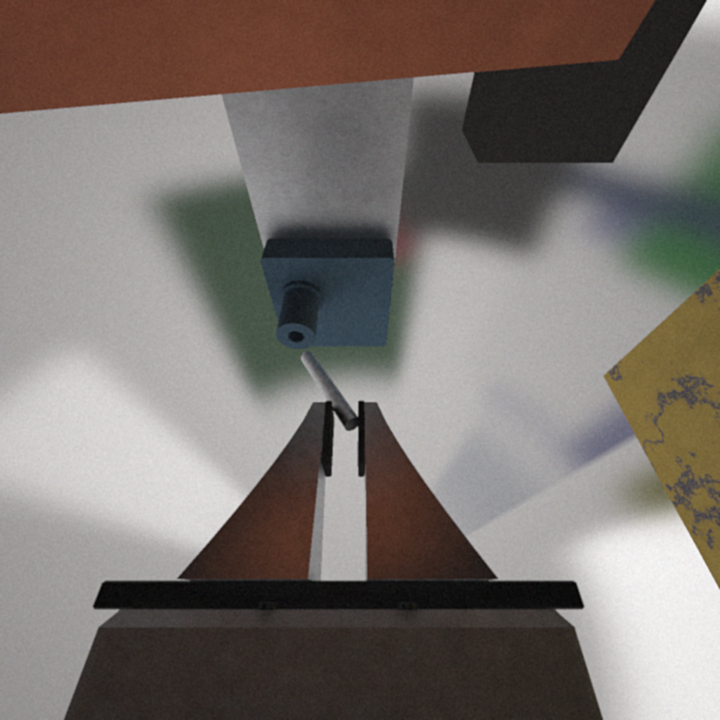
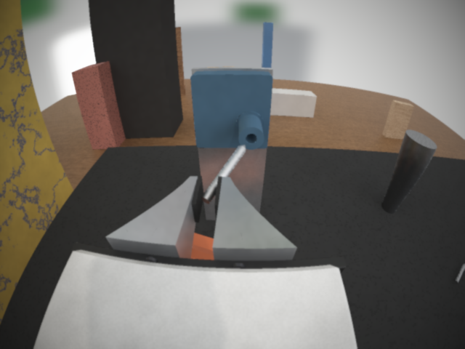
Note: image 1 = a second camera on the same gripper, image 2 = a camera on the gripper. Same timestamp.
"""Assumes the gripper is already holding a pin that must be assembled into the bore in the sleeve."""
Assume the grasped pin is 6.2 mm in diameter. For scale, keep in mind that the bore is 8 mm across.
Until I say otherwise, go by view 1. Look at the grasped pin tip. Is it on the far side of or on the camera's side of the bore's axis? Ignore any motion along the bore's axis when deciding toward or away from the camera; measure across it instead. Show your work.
View 1: tip at [304, 352], bore at [295, 336]
View 2: tip at [244, 145], bore at [251, 138]
Let g be the gap along the axis, d the offset away from view 1's camera, and s the offset to the right in view 1
s ≈ 5.1 mm
In view 1 it looks 6.6 mm out along the axis: 0.77 g + 0.64 d - 0.01 s = 6.6
In view 2 it looks 4.3 mm out along the axis: 0.47 g - 0.82 d - 0.32 s = 4.3
Solving: g = 9.9 mm, d = -1.5 mm
Answer: Camera's side

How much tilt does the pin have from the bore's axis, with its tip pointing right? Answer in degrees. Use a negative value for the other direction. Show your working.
Tip at [304, 352]
30 mm back along its center line: [330, 391]
If it were straight, that would be at [297, 410]
The difference has a component of 29.1 px right
At about 2.48 px/mm, that's 29.1 / 2.48 = 11.7 mm
Its tail end leans asin(11.7 / 30) = 23° that way, so its tip points left
Answer: -23

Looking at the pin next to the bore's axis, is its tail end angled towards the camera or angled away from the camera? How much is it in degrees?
23° towards

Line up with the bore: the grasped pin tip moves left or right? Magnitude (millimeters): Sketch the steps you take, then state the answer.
Tip at [304, 352], bore at [295, 336]
Gap along the axis ≈ 10.0 mm
Pushed straight in, it lands at [306, 336]
Its miss has a component of 10.8 px right
Scale that way ≈ 2.09 px/mm
Offset = 10.8 / 2.09 = 5.2 mm
Answer: 5.2 mm left
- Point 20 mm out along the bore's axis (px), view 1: [290, 370]
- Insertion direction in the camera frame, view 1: [0.00, -0.80, 0.60]
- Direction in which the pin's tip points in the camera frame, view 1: [-0.46, -0.53, 0.71]
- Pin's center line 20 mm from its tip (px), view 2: [230, 165]
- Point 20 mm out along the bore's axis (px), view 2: [252, 152]
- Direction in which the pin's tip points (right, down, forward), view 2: [0.49, -0.71, 0.51]
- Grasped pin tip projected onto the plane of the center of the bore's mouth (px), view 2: [244, 138]
